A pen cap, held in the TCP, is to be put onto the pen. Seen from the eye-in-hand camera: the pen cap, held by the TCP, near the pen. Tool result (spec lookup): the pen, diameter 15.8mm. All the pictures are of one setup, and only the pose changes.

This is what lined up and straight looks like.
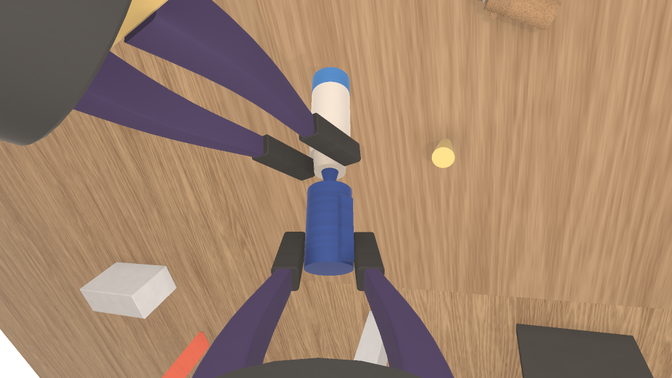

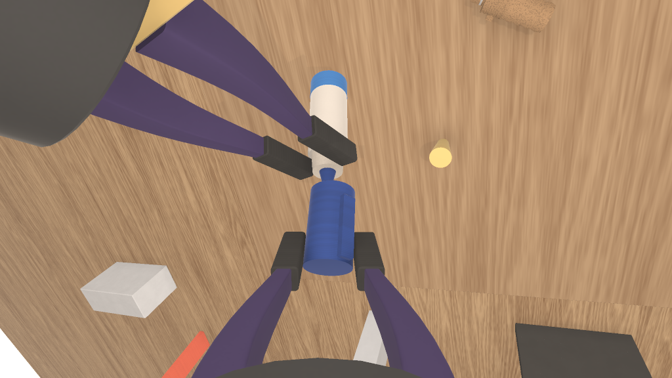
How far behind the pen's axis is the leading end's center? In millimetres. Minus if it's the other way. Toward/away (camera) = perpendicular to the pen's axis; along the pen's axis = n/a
-4

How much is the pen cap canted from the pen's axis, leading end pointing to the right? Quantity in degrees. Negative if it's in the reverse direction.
3

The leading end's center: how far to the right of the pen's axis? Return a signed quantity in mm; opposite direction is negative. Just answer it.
3

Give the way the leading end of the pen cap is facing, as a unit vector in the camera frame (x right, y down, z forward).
[0.05, -0.85, 0.52]

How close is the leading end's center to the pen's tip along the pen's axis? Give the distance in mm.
7 mm

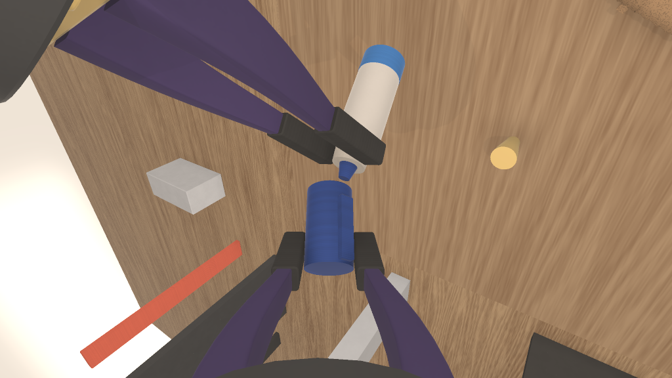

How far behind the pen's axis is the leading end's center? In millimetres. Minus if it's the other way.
11

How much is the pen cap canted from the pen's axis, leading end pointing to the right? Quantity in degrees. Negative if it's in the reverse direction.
-17

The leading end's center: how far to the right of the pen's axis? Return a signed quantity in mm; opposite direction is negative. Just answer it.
-4

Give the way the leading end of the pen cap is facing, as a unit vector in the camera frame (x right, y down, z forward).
[-0.01, -0.88, 0.47]

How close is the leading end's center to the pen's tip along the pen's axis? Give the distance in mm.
3 mm

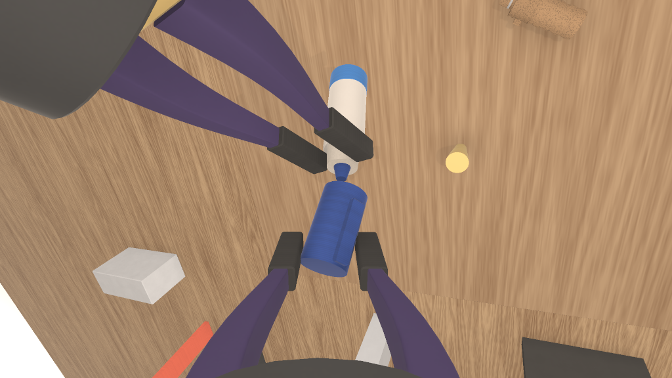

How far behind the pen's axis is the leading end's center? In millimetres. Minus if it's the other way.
-1

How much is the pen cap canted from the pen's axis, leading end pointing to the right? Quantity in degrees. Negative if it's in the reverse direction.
12

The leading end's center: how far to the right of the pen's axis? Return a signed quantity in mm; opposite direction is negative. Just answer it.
2

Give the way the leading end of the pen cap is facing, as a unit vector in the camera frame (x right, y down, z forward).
[0.27, -0.85, 0.46]

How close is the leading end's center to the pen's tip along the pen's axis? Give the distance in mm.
7 mm

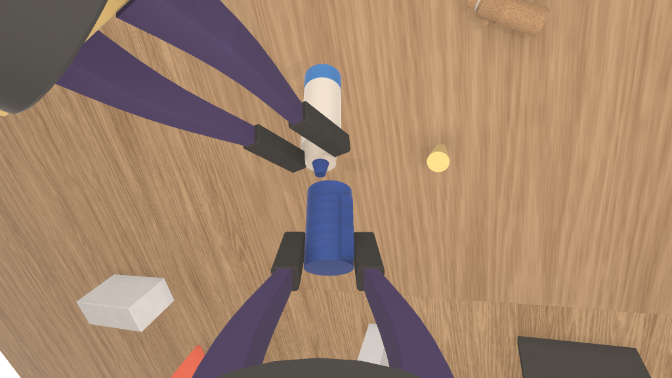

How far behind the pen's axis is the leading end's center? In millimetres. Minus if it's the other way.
0

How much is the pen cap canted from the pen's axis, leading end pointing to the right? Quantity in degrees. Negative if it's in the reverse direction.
0

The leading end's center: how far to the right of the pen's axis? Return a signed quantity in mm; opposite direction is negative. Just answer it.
4

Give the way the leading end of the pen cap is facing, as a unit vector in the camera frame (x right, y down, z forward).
[-0.01, -0.86, 0.51]

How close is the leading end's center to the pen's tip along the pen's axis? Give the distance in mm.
9 mm

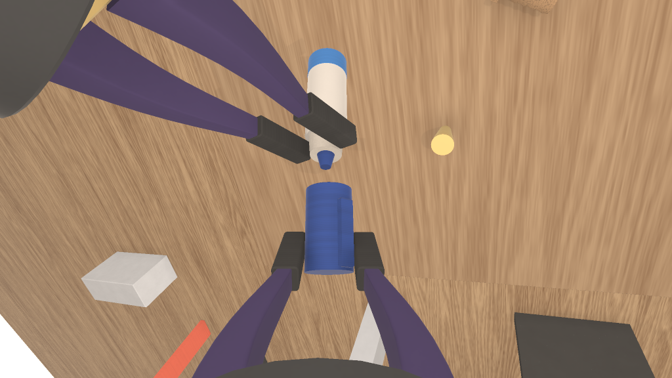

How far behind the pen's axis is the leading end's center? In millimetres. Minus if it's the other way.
2

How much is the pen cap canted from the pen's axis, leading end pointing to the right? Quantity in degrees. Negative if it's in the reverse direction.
-1

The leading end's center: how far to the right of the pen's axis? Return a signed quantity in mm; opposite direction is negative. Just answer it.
2

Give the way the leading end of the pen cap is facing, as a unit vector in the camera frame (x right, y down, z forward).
[-0.01, -0.95, 0.32]

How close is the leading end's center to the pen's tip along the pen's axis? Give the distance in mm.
10 mm
